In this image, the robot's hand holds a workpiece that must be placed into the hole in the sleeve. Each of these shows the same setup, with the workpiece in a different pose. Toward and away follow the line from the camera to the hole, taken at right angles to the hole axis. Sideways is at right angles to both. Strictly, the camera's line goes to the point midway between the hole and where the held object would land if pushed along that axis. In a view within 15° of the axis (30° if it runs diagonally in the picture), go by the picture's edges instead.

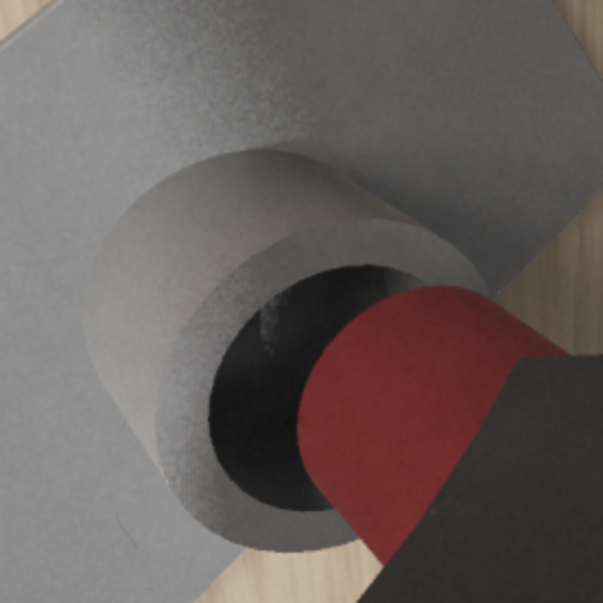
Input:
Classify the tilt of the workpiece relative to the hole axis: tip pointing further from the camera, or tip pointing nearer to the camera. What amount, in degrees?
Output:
1 degree further
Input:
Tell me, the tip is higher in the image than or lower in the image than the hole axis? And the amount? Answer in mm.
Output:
4 mm higher

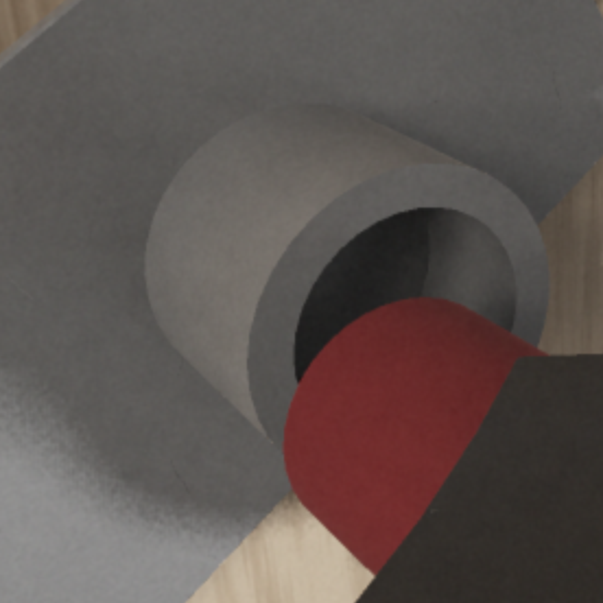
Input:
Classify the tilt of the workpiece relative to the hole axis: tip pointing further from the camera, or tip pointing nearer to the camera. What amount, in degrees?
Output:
3 degrees further
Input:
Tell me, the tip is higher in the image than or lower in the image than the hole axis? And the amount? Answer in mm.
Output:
8 mm lower
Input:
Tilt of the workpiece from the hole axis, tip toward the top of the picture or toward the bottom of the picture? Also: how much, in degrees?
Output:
1 degree down

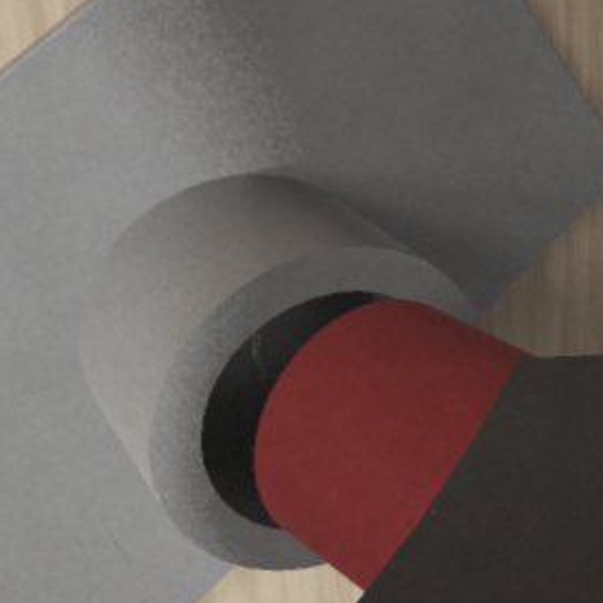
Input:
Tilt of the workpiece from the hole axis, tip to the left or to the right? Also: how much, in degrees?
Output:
9 degrees left

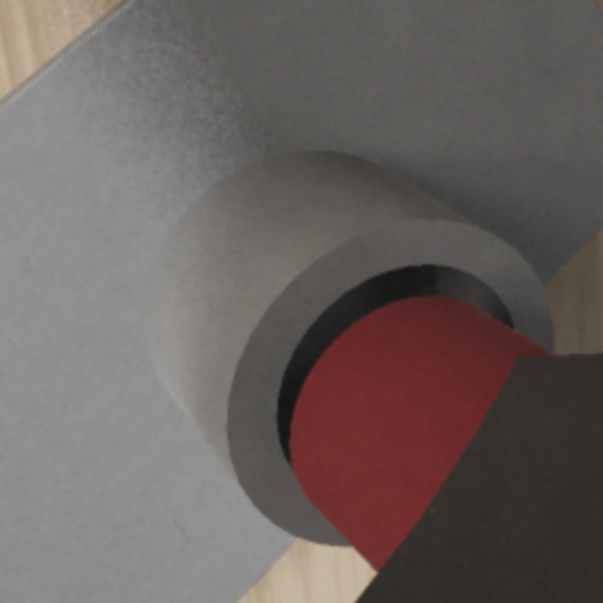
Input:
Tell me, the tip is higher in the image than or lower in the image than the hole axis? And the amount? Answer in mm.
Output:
2 mm lower
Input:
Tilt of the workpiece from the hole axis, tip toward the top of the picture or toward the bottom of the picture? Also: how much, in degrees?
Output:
2 degrees down

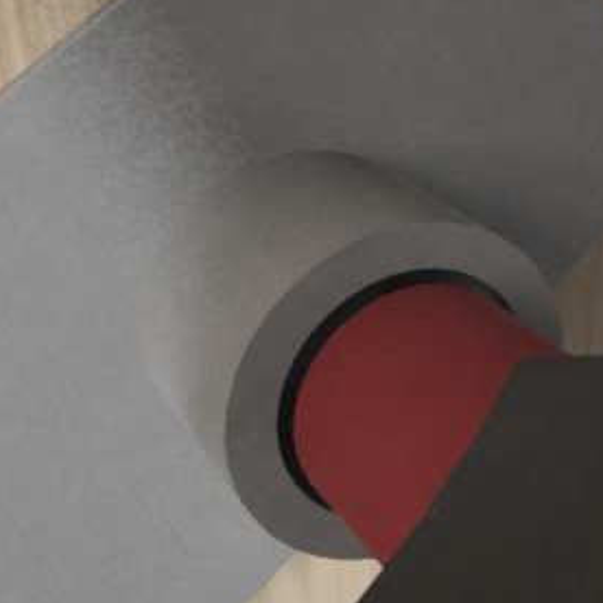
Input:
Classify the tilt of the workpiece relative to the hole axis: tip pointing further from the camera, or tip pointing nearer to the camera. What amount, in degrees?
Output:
0 degrees
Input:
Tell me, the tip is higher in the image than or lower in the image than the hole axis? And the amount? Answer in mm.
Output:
0 mm
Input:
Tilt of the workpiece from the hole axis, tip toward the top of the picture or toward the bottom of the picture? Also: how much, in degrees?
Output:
0 degrees

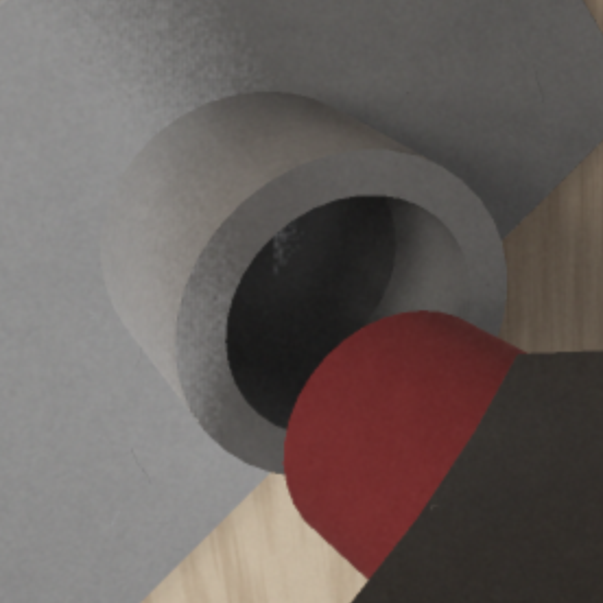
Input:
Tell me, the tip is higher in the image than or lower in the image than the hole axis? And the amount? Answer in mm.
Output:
5 mm lower
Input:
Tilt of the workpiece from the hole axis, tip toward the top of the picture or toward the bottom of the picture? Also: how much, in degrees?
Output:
5 degrees down

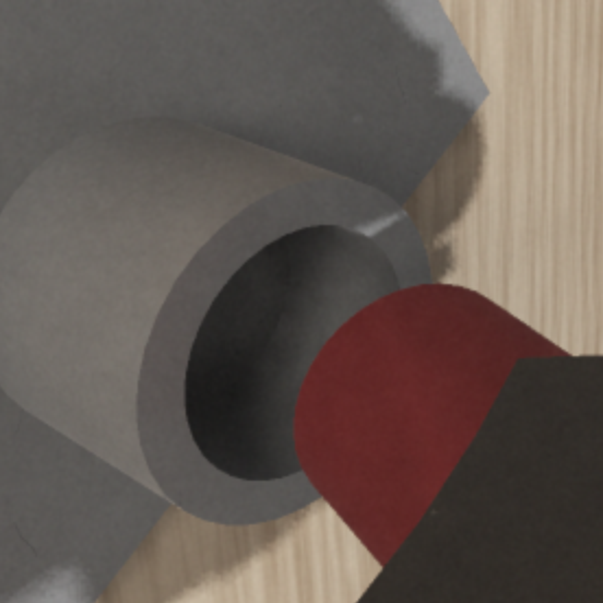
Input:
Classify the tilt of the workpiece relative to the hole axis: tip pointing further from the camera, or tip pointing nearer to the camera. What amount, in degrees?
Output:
15 degrees further
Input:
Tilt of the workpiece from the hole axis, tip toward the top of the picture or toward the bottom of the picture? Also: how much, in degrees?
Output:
10 degrees up

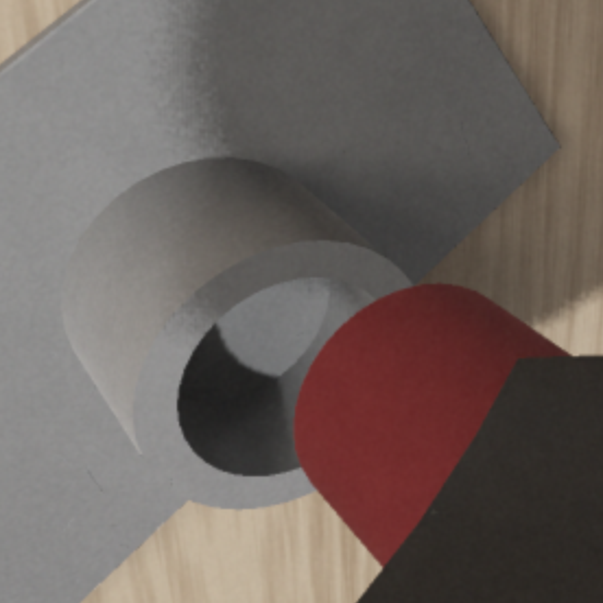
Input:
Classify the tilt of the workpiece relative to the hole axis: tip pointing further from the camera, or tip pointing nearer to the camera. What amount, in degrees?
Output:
6 degrees further
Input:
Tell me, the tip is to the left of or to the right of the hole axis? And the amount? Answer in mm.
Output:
8 mm right
